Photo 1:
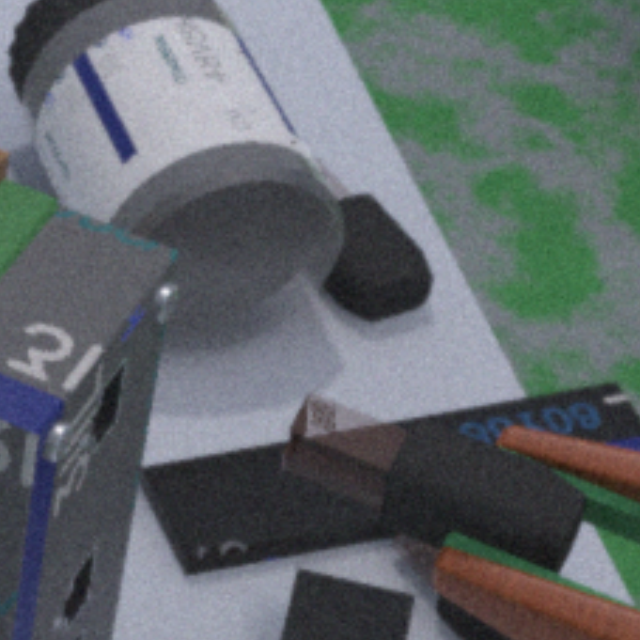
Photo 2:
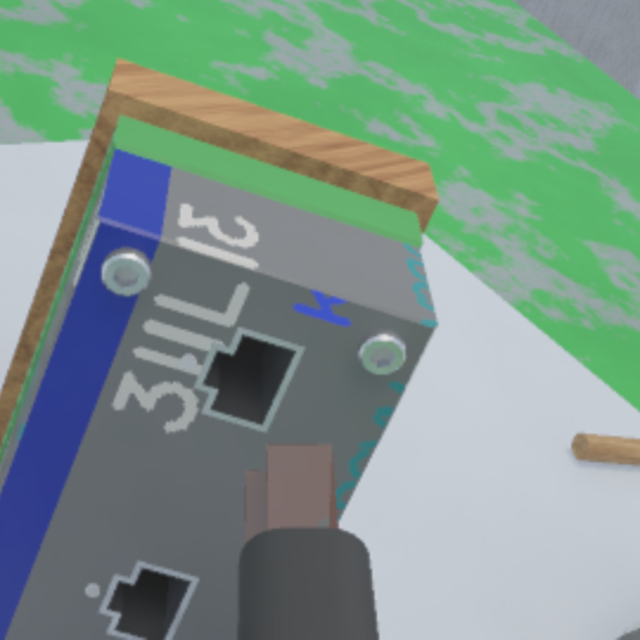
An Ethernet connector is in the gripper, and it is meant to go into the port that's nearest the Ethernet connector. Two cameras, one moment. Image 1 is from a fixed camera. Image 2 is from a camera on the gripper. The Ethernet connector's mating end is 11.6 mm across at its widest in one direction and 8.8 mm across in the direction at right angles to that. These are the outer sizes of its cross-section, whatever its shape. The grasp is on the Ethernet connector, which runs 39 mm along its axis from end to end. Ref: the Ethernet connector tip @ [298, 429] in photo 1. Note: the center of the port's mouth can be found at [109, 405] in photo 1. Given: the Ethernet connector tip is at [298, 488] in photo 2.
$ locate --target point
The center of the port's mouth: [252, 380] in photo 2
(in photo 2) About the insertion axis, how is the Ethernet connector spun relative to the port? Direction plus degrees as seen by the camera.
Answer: CCW 20°

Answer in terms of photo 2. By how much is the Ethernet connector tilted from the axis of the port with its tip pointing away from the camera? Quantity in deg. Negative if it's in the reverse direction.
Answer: 0

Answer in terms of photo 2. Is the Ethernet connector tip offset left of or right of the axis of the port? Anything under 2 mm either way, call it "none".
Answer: right

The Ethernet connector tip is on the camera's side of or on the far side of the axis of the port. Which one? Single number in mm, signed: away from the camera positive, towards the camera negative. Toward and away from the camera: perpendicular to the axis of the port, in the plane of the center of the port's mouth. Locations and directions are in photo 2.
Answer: -6.3

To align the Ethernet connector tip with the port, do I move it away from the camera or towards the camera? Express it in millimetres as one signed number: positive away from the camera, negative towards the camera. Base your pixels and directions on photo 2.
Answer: 6.3
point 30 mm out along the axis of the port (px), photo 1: [302, 486]
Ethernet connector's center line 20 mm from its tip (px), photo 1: [434, 485]
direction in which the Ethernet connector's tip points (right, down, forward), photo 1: [-0.83, -0.38, 0.40]
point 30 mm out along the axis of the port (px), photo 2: [251, 557]
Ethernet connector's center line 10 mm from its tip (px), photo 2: [301, 560]
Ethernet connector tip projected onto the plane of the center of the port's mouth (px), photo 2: [292, 338]
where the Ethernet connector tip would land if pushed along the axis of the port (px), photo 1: [122, 357]

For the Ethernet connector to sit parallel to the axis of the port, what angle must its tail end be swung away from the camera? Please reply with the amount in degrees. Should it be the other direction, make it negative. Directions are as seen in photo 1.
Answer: 0

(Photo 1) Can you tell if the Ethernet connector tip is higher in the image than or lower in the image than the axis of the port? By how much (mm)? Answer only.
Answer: 7.1 mm higher

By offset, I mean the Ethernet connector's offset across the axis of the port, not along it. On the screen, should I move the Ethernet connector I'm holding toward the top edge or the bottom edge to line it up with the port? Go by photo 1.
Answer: bottom
